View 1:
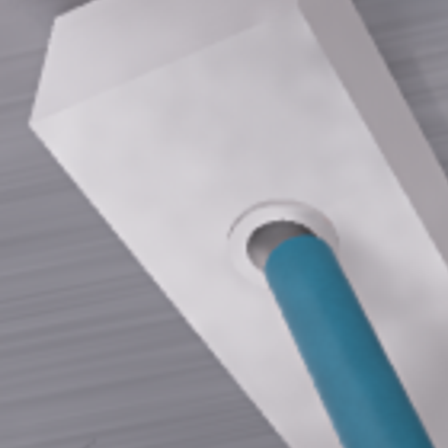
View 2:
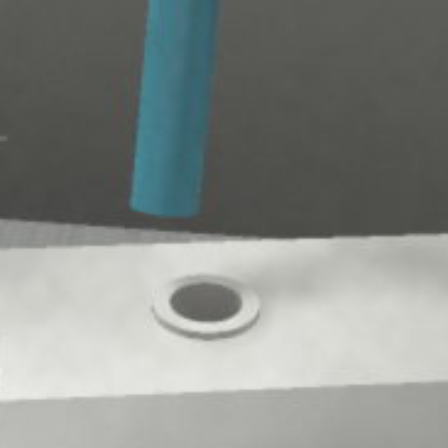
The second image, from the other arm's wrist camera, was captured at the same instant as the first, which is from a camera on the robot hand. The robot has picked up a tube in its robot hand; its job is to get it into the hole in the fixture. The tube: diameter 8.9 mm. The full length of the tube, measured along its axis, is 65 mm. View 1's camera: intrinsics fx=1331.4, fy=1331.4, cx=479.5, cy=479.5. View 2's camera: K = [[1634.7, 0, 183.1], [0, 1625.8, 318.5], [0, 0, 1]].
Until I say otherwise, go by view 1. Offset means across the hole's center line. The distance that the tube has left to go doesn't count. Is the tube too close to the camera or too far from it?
Too close
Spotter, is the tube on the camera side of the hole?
Yes
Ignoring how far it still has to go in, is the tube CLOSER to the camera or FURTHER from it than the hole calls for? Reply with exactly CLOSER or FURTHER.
CLOSER
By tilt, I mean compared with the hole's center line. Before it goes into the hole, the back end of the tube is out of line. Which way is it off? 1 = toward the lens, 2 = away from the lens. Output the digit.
1
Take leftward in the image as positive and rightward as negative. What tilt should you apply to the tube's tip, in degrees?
-17.3°
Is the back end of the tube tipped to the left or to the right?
right
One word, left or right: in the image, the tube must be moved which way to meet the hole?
left
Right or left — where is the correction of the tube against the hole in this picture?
Left
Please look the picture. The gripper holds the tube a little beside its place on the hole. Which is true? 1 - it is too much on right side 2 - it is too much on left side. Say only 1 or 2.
1
